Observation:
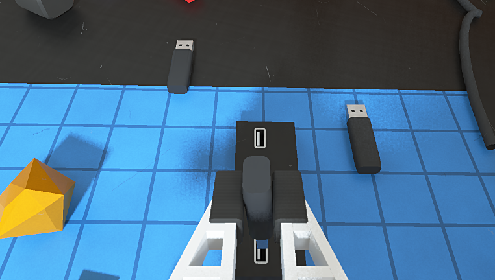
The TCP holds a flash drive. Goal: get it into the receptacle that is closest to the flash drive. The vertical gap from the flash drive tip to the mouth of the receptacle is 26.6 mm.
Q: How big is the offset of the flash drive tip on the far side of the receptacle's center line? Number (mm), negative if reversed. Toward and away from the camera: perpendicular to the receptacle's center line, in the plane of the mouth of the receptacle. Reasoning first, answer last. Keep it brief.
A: Lower end at [262, 234], receptacle at [261, 248]
Gap along the axis ≈ 26.6 mm
Pushed straight in, it lands at [260, 255]
Its miss has a component of 7.2 px to the near side
Scale that way ≈ 2.14 px/mm
Offset = 7.2 / 2.14 = 3.4 mm
So: -3.4
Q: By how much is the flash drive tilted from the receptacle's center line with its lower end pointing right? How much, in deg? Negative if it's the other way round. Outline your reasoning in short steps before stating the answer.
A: Lower end at [262, 234]
30 mm back along its center line: [259, 200]
If it were straight, that would be at [265, 201]
The difference has a component of 6.7 px left
At about 2.91 px/mm, that's 6.7 / 2.91 = 2.3 mm
Its tail end leans asin(2.3 / 30) = 4° that way, so its lower end points right
So: 4
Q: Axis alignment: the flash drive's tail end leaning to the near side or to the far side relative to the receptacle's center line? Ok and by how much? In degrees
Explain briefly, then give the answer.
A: If it were straight, the flash drive would be seen about 21° from end-on
It's seen about 22° from end-on
Its tail end leans 22 - 21 = 1° to the far side, so its lower end points to the near side
So: far side, 1 degree
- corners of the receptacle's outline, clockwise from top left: [255, 235], [265, 235], [266, 261], [255, 261]
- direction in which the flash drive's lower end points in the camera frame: [0.05, 0.62, 0.78]
